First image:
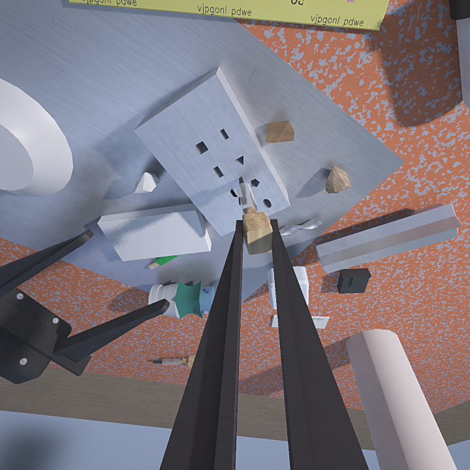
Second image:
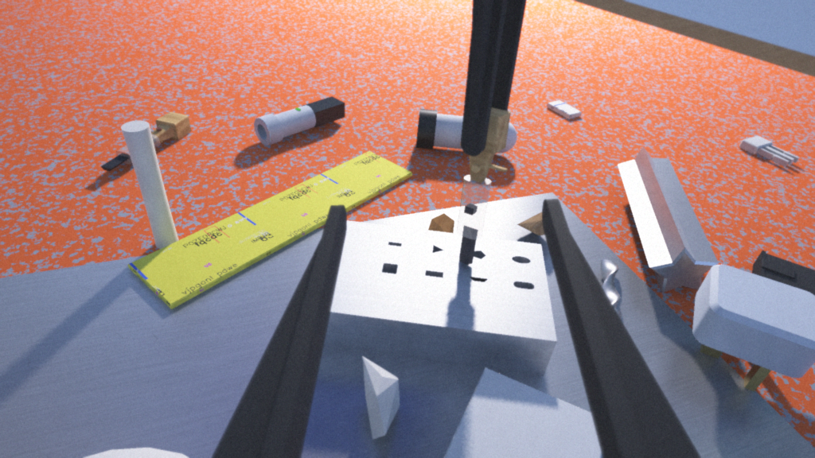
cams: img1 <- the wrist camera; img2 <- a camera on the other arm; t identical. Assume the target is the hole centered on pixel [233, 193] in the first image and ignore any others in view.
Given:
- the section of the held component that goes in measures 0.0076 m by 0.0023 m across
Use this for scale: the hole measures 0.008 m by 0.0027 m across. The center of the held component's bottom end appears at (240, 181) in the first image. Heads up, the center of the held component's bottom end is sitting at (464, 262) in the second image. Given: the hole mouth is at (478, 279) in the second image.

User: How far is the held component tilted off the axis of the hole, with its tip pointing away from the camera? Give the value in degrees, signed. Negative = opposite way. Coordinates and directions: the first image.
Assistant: 6
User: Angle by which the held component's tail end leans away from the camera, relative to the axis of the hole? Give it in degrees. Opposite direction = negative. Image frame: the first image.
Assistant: -6
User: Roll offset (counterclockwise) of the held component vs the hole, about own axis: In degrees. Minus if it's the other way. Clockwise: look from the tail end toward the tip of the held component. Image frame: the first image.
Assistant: -27
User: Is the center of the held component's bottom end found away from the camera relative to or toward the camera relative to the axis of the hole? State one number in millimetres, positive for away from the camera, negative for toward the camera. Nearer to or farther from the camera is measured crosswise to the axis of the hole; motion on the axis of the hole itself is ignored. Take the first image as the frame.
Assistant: -11.5
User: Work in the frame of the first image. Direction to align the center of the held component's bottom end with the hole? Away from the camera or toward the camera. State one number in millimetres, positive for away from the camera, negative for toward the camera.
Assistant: 11.5
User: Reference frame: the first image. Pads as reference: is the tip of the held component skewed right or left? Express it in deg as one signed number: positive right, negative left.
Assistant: -10
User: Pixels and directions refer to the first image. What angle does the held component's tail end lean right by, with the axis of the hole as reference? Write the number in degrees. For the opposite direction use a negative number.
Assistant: 8
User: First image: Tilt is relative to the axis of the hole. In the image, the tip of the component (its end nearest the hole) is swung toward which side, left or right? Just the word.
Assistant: left
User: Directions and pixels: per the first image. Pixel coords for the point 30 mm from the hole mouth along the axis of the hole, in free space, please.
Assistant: (231, 217)
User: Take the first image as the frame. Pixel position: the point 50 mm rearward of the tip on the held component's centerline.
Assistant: (252, 217)
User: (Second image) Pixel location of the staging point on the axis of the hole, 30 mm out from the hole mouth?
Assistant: (489, 228)
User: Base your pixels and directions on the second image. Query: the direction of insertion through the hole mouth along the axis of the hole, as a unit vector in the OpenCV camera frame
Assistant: [-0.07, 0.79, 0.61]
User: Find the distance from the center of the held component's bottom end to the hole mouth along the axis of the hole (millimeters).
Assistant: 0.6 mm
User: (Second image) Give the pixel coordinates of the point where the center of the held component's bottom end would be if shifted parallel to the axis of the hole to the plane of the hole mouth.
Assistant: (464, 263)
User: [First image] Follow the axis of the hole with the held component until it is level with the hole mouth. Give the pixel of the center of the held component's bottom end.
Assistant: (240, 180)
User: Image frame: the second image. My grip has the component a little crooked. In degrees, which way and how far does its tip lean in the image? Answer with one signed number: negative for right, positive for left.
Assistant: -2°
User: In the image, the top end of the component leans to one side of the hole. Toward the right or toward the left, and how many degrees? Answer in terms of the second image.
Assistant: Toward the left, 2°
